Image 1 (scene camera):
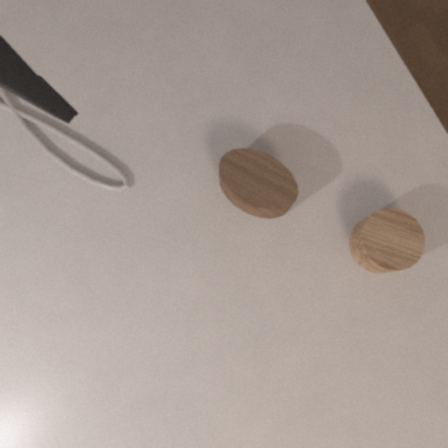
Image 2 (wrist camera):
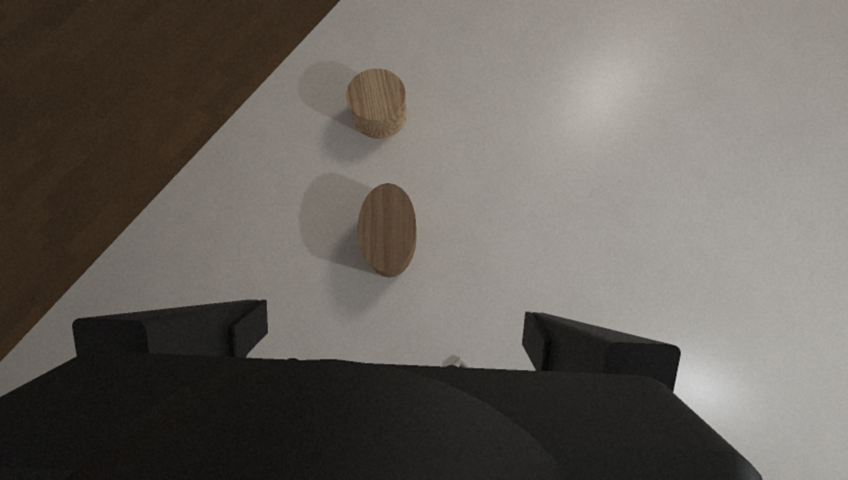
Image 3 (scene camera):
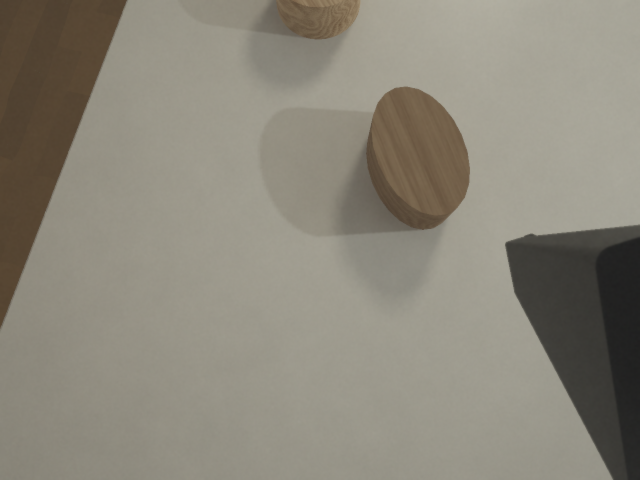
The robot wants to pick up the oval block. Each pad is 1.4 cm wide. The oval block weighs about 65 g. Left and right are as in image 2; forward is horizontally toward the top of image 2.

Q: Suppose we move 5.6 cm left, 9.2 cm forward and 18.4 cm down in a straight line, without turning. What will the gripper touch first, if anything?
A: The oval block
